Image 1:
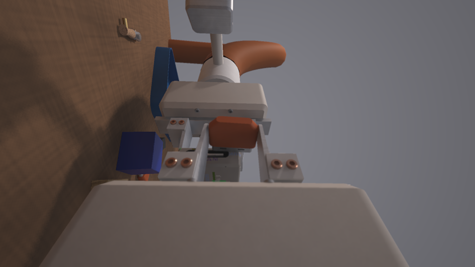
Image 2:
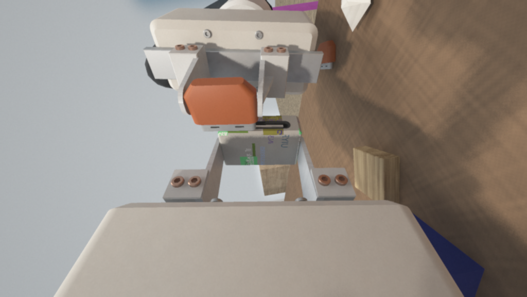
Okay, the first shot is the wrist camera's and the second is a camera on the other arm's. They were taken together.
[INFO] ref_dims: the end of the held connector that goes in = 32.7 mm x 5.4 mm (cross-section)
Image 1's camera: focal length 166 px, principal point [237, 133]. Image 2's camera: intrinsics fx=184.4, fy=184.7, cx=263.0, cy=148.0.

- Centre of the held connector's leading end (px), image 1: [232, 149]
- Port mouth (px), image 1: [207, 153]
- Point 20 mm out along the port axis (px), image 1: [204, 135]
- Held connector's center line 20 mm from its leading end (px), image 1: [233, 130]
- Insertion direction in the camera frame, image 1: [-0.04, 0.72, 0.69]
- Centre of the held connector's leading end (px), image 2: [228, 128]
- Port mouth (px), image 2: [262, 124]
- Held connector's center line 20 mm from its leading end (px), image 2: [221, 99]
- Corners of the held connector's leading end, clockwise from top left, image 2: [203, 125], [255, 124], [255, 130], [201, 131]
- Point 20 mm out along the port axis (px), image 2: [261, 95]
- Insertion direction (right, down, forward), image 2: [0.01, 0.71, 0.71]
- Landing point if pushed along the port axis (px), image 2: [229, 129]
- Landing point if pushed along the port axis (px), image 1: [231, 150]

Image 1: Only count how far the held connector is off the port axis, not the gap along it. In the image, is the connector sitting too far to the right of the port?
Yes

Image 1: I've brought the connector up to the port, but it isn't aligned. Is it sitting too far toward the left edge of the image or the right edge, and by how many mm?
The right edge, 20.3 mm

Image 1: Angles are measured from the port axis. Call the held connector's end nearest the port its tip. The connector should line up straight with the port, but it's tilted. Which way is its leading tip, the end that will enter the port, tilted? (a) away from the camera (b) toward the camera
b

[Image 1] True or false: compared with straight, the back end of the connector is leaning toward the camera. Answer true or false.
false

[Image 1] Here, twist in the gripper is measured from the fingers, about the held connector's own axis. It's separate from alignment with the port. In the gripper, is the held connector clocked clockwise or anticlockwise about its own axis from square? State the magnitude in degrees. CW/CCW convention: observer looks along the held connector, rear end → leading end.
0 deg
